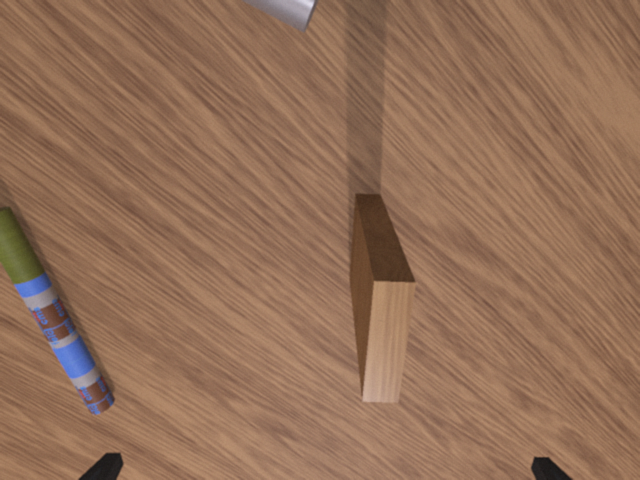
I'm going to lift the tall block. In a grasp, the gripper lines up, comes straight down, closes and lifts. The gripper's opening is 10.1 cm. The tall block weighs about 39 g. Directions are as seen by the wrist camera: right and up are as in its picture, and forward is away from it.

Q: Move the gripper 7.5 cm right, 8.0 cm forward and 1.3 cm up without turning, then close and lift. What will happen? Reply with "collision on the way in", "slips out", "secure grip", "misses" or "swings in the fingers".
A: collision on the way in

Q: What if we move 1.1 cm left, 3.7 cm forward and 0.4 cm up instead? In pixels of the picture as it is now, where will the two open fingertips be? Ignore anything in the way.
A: (144, 387) and (442, 389)

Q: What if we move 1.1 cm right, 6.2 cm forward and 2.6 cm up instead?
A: (224, 309) and (476, 310)

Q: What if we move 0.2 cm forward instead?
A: (126, 454) and (527, 458)

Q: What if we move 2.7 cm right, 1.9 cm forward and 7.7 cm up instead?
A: (245, 163) and (591, 163)

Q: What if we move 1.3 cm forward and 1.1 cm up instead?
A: (145, 394) and (506, 397)

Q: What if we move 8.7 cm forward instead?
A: (214, 356) and (432, 357)
